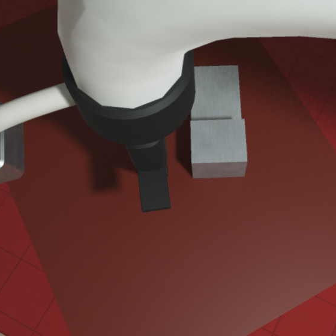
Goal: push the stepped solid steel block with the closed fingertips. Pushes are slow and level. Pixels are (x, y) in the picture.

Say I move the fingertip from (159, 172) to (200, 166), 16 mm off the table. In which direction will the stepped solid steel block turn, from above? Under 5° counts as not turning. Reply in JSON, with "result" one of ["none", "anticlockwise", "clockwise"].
{"result": "anticlockwise"}
